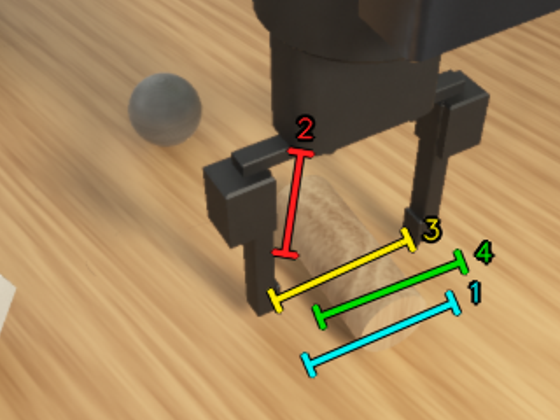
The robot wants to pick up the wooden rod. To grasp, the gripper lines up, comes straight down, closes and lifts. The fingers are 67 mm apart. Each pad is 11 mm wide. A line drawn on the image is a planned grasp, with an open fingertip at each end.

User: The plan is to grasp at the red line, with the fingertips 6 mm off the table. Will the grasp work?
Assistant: No
